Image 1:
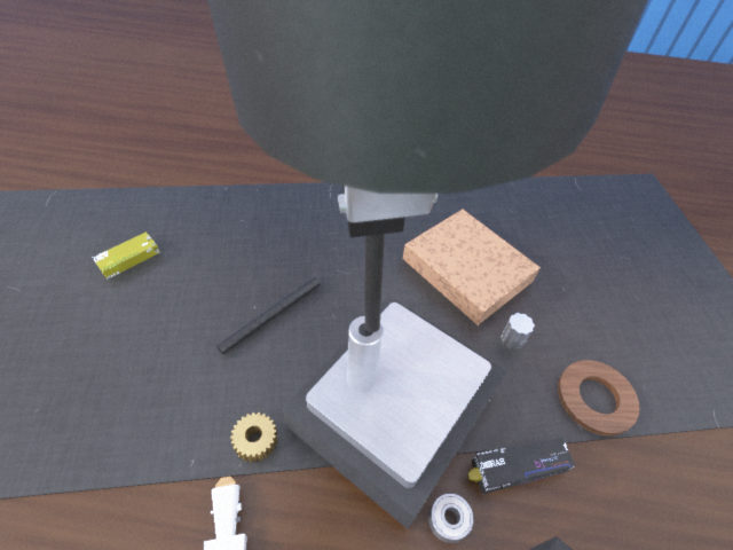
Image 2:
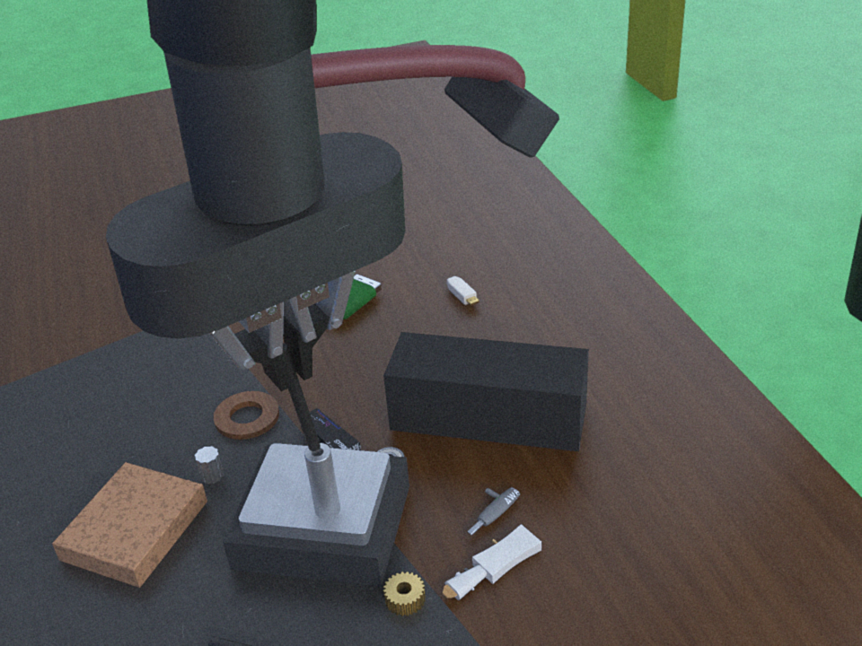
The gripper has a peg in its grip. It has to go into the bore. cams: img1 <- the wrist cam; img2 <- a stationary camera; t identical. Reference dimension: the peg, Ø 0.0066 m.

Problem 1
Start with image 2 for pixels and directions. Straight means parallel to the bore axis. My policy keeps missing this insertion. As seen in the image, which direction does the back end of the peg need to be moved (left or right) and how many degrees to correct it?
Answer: Right, 6 degrees

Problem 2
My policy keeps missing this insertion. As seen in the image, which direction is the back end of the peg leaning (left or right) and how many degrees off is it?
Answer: Left, 6 degrees

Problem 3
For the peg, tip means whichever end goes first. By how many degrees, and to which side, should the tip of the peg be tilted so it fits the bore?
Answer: 6° to the left

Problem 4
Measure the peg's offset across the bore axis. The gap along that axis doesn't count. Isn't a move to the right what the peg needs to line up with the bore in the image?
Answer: Yes

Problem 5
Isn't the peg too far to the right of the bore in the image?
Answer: No

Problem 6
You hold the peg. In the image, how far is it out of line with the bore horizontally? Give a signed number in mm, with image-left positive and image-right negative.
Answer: +1.0 mm

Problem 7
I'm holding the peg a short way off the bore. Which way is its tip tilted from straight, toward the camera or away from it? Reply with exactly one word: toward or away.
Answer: away

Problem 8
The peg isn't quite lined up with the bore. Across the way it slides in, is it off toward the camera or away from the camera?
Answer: away

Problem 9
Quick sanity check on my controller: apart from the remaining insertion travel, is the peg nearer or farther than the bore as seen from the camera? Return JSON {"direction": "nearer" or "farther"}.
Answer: {"direction": "farther"}

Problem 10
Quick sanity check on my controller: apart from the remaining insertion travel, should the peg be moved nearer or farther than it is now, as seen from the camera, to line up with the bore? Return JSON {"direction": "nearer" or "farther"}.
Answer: {"direction": "nearer"}
